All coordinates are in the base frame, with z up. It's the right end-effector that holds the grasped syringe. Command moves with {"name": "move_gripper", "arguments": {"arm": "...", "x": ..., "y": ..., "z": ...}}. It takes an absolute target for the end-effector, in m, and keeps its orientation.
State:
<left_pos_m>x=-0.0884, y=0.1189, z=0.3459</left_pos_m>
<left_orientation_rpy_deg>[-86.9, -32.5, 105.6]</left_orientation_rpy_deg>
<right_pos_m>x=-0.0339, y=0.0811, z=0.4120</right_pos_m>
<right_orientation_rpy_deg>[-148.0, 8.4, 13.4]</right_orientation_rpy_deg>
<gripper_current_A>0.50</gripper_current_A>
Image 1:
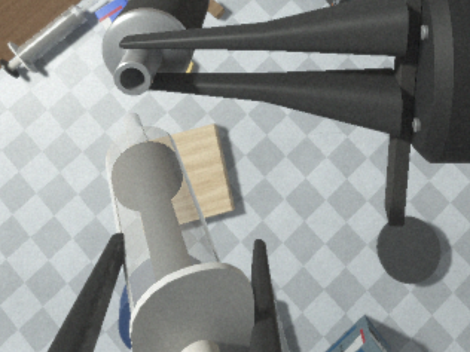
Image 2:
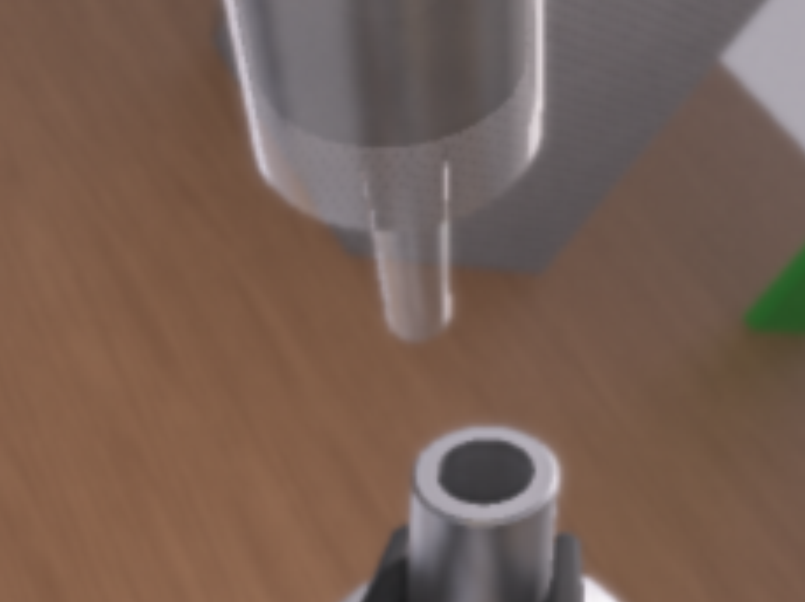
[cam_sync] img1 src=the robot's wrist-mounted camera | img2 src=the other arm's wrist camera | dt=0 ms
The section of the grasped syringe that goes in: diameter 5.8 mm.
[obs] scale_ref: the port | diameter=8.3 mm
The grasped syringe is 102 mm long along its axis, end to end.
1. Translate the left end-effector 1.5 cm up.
{"name": "move_gripper", "arguments": {"arm": "left", "x": -0.0884, "y": 0.1189, "z": 0.3609}}
